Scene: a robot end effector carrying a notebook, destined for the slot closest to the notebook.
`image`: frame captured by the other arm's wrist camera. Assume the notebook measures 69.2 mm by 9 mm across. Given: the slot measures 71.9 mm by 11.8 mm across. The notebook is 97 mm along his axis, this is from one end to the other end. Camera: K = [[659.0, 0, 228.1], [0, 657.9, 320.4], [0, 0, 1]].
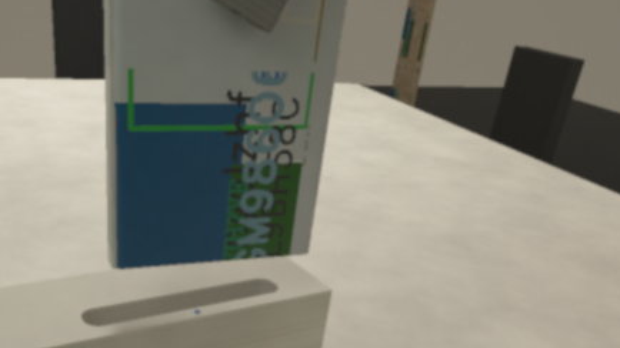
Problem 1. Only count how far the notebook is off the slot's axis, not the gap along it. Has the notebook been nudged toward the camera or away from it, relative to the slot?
Away from it
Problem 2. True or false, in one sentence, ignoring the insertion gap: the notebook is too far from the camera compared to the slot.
True, it is too far from the camera.
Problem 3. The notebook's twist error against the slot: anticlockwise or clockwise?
The twist error is clockwise.
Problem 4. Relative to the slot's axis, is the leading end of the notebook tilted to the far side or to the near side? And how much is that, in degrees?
0 degrees
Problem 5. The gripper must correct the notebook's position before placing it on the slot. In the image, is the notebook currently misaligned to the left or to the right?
To the right
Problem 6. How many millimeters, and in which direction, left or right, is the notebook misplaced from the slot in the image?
8 mm, right
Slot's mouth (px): (185, 300)
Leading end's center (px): (213, 255)
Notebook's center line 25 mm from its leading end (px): (218, 183)
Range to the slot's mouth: 22.4 cm
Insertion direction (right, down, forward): [-0.08, 0.86, 0.50]
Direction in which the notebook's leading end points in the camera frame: [-0.08, 0.86, 0.50]
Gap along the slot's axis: 15 mm
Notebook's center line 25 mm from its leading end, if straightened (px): (218, 183)
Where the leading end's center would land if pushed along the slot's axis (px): (210, 296)
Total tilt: 0 degrees
